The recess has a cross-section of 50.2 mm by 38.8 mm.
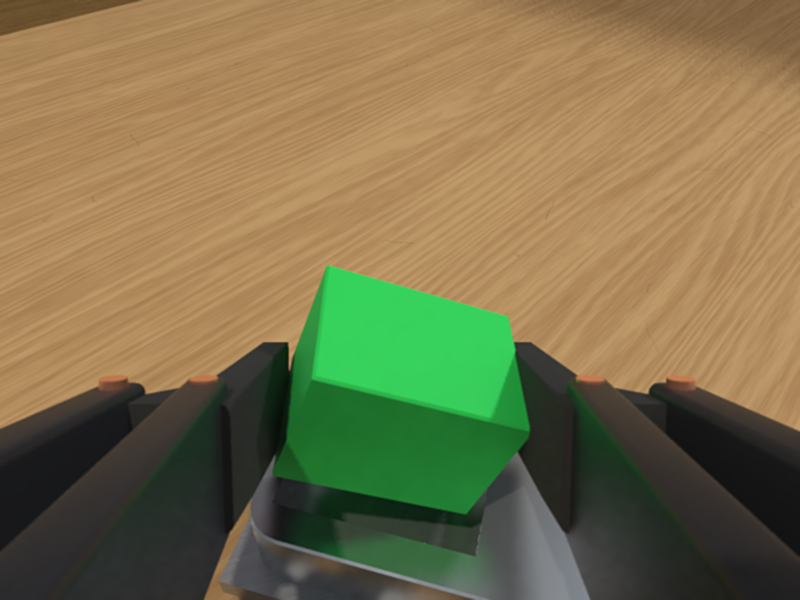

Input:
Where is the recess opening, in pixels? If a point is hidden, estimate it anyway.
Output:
(392, 460)
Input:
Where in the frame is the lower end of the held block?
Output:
(373, 434)
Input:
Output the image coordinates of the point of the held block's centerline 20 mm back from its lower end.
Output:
(401, 383)
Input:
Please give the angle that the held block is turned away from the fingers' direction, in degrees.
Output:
58.8
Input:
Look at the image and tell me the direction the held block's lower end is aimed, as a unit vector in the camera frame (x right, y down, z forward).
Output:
[-0.35, 0.71, 0.61]
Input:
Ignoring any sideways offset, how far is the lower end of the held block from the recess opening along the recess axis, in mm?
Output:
9.5 mm
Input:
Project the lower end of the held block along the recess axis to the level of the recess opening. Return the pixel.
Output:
(374, 456)
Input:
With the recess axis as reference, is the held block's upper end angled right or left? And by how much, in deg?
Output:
19.8° right
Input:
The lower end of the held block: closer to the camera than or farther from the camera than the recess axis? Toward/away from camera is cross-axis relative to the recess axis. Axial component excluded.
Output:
farther
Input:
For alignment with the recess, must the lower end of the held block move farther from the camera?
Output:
no
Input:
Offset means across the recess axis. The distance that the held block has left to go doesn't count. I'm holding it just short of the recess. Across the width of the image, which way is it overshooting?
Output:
To the left.
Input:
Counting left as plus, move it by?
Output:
-4.8 mm
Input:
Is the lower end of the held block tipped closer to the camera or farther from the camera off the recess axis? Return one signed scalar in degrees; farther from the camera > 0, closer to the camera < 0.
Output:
-1.4
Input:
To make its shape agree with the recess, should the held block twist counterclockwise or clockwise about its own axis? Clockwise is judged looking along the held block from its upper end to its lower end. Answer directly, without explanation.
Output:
clockwise
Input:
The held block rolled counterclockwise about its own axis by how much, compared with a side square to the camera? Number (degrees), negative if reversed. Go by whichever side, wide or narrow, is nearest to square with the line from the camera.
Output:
+21.9
